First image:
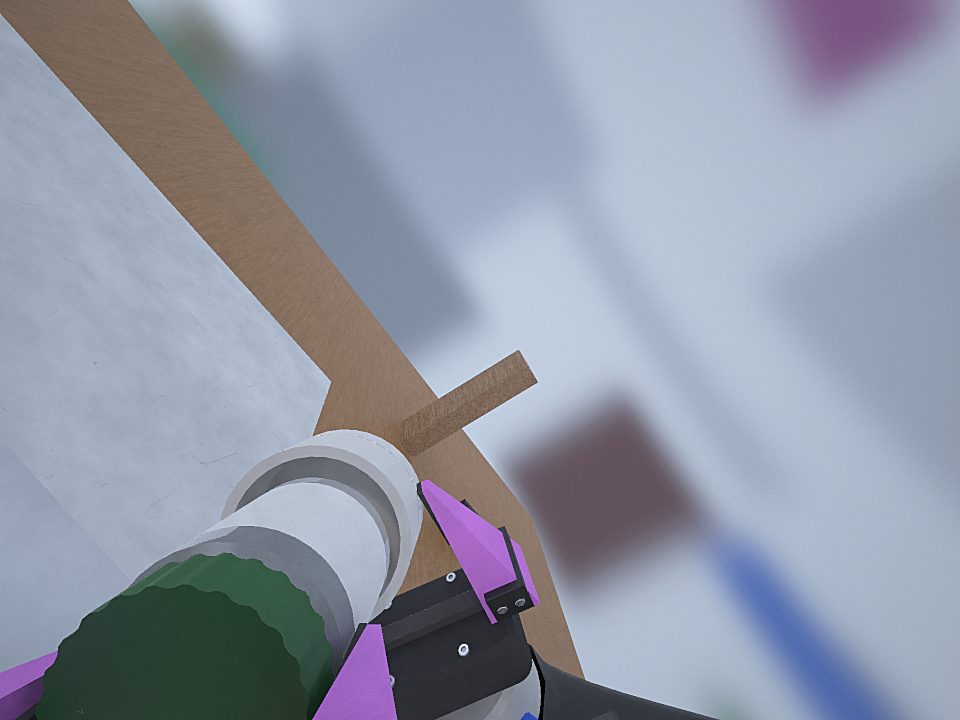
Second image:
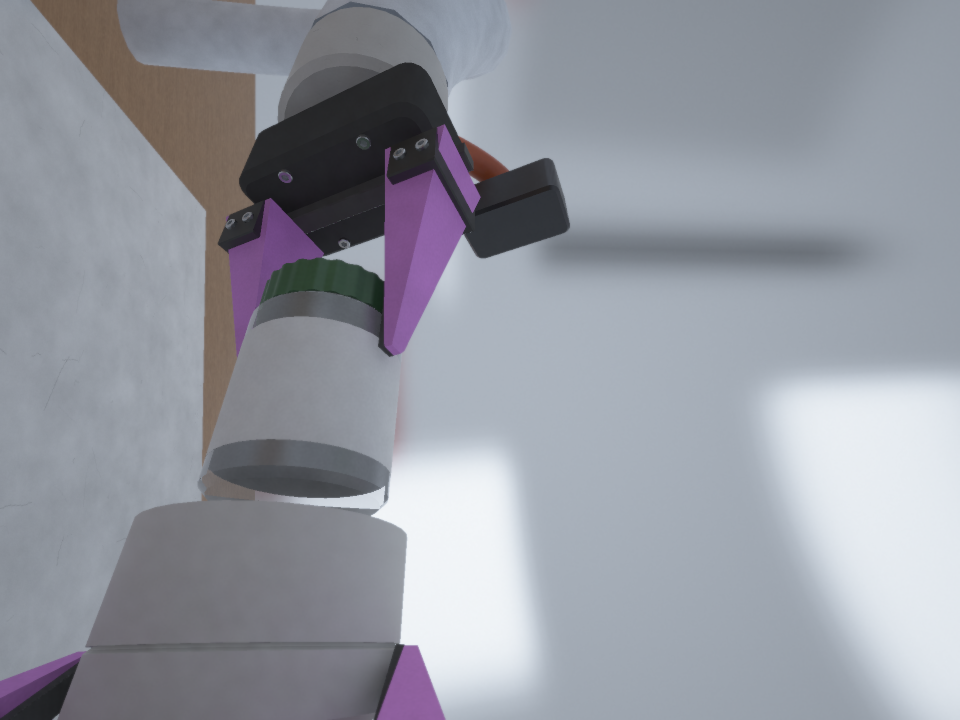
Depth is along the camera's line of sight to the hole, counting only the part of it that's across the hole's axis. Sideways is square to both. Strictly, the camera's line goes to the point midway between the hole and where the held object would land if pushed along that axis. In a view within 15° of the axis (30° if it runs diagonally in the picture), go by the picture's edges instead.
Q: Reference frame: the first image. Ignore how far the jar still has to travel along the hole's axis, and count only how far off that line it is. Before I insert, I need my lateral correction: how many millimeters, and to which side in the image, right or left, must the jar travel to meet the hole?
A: 2.6 mm, left
